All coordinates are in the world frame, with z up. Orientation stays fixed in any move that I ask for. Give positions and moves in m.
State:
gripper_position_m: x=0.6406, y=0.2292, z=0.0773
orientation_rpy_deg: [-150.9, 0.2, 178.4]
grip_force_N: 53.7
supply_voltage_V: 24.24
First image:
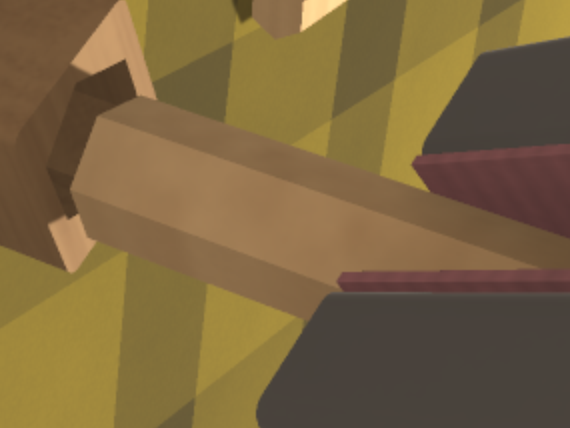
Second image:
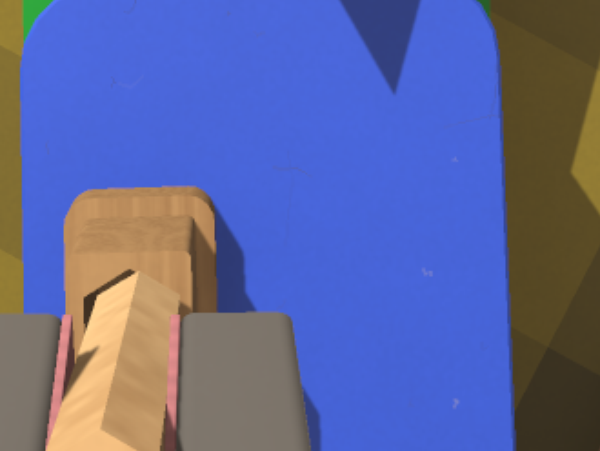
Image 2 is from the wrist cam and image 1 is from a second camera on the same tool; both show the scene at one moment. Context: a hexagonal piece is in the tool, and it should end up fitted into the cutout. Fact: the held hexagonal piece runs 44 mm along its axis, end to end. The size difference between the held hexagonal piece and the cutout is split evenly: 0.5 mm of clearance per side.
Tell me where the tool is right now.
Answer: x=0.6406, y=0.2292, z=0.0773

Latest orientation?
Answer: [-150.9, 0.2, 178.4]

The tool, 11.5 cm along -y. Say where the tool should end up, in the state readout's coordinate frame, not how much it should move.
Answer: x=0.6406, y=0.1142, z=0.0773
